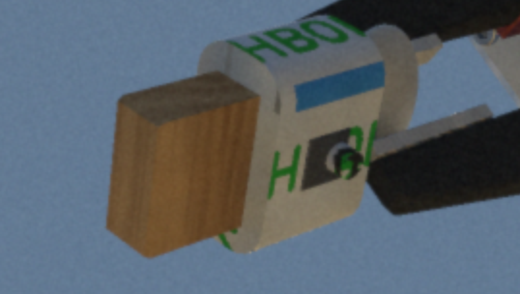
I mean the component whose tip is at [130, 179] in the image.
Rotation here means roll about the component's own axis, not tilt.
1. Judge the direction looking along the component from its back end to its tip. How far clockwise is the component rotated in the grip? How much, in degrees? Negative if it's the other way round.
29
